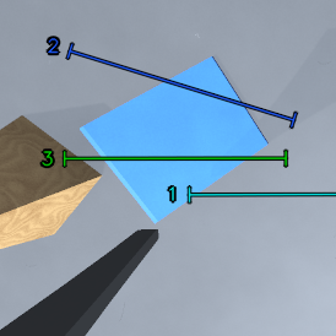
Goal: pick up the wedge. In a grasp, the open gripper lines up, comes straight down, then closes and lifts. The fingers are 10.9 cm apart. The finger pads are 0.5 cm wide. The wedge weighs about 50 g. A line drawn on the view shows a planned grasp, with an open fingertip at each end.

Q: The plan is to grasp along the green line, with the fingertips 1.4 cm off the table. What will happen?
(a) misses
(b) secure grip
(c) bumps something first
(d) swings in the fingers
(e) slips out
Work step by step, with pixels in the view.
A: Open fingertips: (64, 158) and (285, 158)
Way in: clear.
The fingers overlap it by 1.9 cm from their tips.
They meet a corner or a slope.
That's too steep for friction to hold.
Answer: e
